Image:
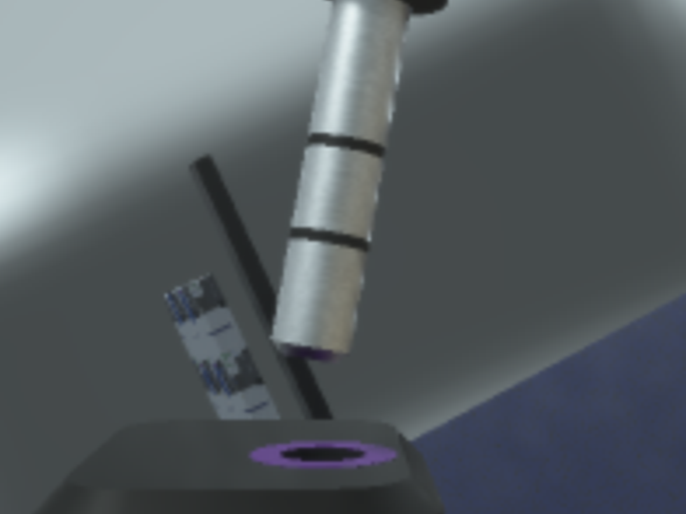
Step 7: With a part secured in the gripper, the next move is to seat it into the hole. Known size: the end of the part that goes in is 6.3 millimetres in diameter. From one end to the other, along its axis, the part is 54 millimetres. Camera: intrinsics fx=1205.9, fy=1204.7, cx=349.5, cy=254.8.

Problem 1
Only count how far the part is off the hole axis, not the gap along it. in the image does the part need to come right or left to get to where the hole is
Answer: right

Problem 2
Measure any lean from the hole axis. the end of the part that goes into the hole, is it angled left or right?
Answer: left

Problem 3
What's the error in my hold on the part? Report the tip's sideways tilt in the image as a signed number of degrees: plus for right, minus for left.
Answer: -10°

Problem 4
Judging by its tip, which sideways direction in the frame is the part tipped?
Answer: Left

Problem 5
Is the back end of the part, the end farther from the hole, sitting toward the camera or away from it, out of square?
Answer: Away from it

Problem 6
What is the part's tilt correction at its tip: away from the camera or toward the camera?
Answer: The tip needs 4° away from the camera.
